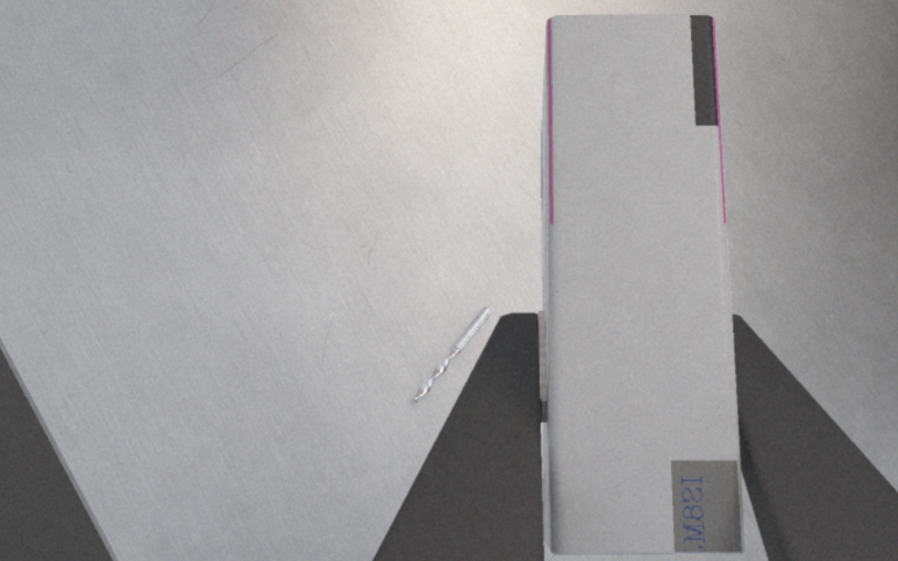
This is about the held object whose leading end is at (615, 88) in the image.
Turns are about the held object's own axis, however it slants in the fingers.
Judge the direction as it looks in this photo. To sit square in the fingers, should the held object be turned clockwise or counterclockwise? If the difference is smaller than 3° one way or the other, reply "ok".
ok
